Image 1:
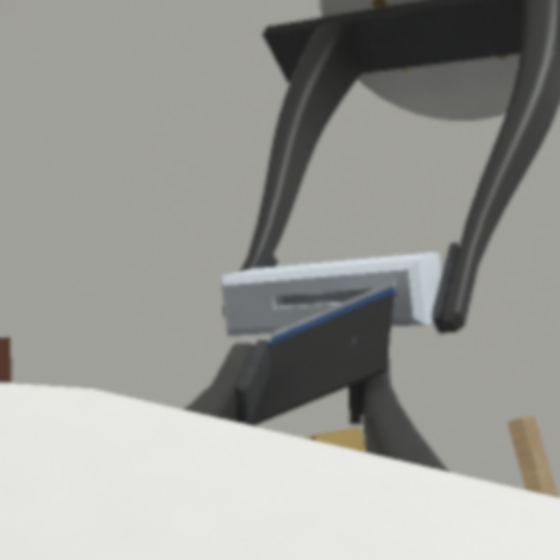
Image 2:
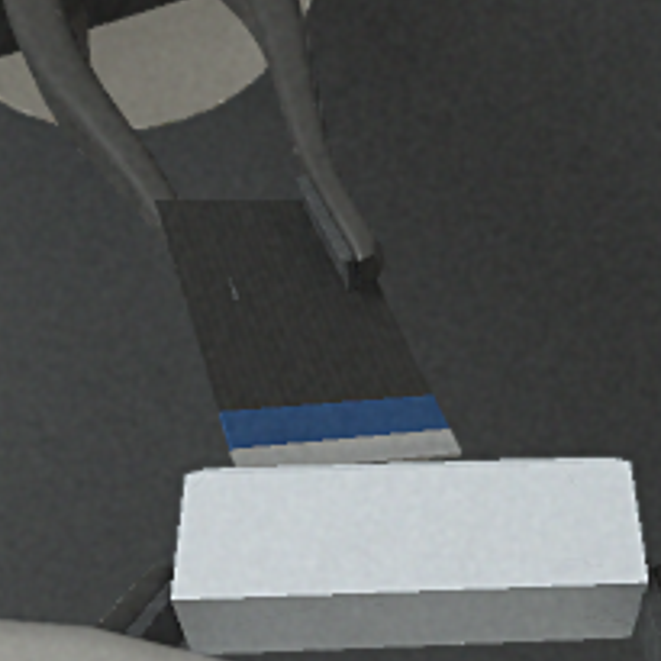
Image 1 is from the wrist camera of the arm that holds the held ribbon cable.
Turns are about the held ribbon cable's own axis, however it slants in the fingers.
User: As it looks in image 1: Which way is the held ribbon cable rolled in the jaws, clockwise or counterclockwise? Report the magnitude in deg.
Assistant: Counterclockwise, 22.8 degrees

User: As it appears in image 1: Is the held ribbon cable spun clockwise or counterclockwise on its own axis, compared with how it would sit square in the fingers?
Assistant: Counterclockwise

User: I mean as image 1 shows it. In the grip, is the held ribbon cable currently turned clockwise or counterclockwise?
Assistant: Counterclockwise

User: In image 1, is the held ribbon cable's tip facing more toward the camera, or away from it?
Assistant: Away

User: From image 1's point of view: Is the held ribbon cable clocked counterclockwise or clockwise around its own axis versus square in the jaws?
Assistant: Counterclockwise
